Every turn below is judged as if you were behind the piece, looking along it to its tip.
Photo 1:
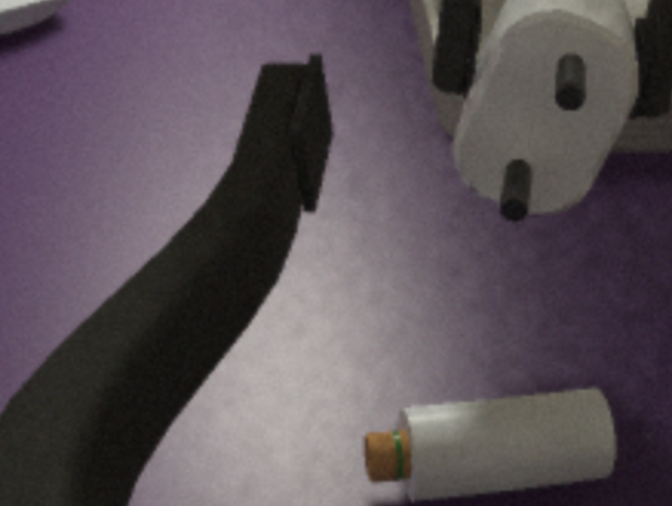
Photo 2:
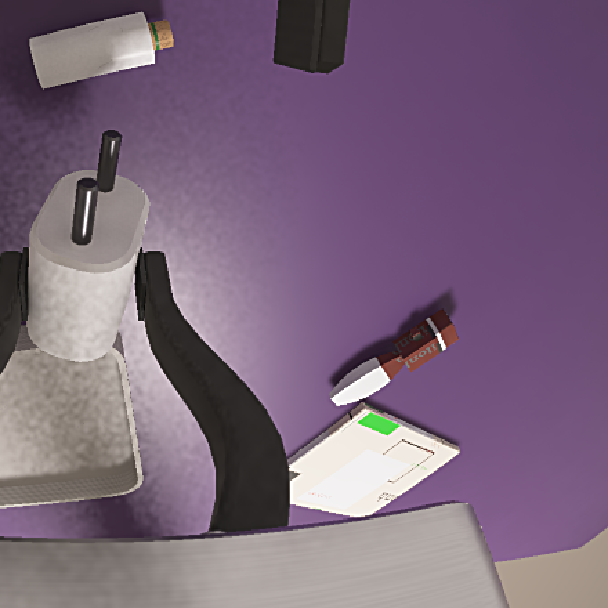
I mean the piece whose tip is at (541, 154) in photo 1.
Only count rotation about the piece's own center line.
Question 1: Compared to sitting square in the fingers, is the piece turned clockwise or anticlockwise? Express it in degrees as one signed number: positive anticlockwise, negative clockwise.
17

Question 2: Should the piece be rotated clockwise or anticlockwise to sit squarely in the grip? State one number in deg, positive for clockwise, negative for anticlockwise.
17
